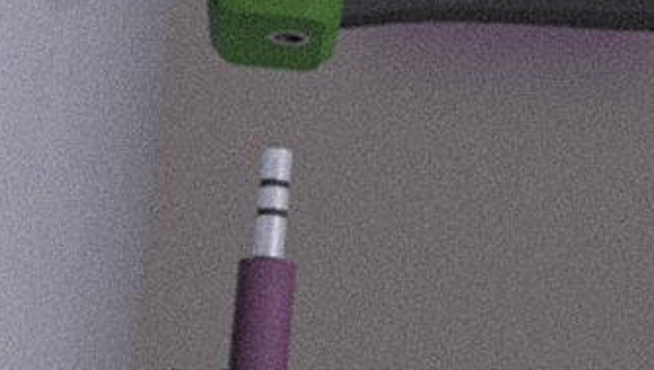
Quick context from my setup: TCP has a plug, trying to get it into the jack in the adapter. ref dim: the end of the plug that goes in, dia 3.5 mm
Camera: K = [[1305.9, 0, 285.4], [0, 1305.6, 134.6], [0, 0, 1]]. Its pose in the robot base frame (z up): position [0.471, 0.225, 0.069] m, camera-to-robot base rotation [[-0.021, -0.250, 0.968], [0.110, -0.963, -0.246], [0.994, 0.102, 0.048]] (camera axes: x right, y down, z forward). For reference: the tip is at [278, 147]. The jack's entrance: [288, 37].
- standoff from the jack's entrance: 14.3 mm
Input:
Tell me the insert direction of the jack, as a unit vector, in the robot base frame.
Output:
[0.46, 0.89, 0.00]
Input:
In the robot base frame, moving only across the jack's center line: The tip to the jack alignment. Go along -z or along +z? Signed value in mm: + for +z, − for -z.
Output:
0.1
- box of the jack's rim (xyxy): [273, 33, 303, 42]
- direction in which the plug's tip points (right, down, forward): [0.09, -0.97, 0.23]
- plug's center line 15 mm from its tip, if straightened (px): [266, 270]
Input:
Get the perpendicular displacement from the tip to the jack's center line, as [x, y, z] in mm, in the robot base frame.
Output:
[1.1, -0.6, 0.1]
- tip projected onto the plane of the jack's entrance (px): [288, 34]
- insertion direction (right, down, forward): [0.09, -0.97, 0.23]
